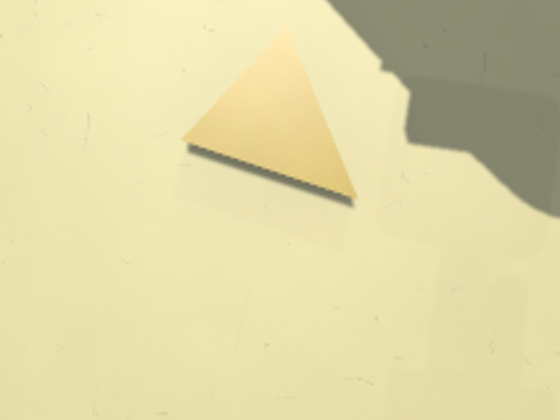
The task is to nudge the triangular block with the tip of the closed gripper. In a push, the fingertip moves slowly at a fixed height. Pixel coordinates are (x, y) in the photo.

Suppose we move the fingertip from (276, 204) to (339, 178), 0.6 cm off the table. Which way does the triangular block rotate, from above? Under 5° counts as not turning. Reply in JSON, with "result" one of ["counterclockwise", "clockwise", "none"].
{"result": "counterclockwise"}
